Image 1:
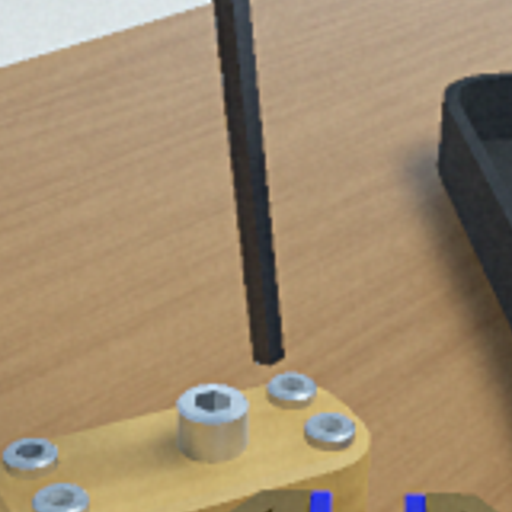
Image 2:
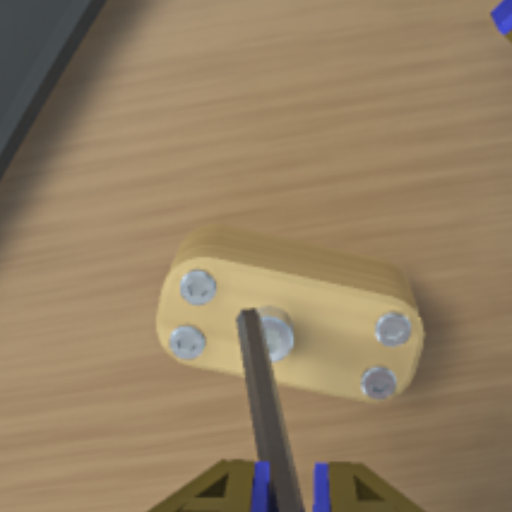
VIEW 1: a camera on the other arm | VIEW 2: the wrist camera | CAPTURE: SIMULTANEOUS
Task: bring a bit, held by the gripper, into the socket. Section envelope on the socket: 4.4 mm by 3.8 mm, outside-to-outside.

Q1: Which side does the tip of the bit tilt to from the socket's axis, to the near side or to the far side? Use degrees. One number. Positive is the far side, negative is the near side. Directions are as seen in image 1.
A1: 3
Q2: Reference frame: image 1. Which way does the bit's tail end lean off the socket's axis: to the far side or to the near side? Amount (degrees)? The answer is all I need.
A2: 3 deg to the near side
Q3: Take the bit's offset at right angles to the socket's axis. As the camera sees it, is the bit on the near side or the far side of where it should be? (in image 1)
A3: the near side
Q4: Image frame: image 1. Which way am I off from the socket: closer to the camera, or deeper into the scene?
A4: Closer to the camera.
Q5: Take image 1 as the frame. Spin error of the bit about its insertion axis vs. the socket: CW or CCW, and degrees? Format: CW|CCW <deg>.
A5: CCW 11
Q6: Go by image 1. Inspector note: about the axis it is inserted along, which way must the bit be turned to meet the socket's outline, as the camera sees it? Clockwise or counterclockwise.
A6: clockwise
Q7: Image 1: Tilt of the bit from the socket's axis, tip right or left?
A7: right
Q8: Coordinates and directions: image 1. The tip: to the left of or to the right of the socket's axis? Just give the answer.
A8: right
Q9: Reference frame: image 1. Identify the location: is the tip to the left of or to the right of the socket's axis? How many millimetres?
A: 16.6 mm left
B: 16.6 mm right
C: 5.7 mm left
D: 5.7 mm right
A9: D
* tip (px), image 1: [268, 357]
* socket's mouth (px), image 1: [212, 401]
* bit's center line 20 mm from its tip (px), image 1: [250, 182]
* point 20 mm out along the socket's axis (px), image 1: [212, 230]
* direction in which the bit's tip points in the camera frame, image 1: [0.05, 0.83, 0.55]
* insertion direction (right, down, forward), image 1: [-0.06, 0.87, 0.50]
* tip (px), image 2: [248, 318]
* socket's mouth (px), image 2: [268, 340]
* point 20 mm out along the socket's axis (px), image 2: [263, 394]
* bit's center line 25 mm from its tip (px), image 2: [262, 392]
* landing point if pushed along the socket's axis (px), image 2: [251, 301]
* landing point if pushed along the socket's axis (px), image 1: [267, 418]
